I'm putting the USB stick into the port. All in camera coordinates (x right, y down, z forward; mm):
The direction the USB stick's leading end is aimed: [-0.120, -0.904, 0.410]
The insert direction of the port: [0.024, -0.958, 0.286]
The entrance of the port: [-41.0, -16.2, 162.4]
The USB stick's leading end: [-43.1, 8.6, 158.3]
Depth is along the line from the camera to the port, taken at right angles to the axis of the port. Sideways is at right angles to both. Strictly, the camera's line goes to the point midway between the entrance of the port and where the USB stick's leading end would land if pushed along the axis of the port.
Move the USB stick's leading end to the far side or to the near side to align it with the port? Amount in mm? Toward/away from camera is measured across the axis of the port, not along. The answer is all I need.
Near side, 4 mm
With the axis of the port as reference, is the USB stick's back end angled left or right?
Right
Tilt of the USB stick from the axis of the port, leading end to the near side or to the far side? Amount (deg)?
Far side, 10°
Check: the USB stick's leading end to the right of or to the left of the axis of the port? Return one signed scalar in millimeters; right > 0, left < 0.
-1
